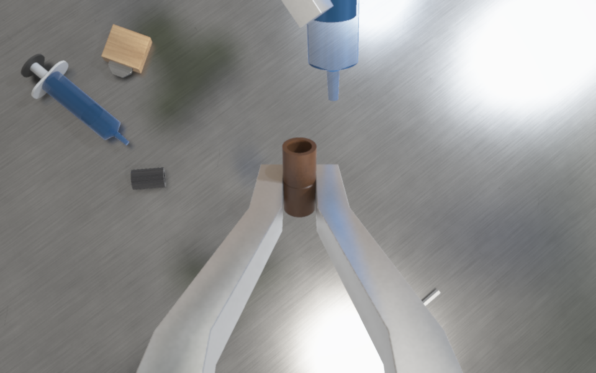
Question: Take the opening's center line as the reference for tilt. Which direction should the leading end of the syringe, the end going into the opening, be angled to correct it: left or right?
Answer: left

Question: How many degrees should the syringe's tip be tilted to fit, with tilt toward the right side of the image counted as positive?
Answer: -2°

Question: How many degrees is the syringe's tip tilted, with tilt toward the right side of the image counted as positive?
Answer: 2°

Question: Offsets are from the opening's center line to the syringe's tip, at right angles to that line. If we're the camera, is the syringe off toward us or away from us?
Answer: away from us

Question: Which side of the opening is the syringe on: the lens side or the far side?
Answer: the far side

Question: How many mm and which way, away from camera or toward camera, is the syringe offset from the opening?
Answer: 30.0 mm away from the camera.

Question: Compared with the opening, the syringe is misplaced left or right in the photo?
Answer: Right

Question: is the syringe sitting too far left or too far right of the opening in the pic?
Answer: too far right
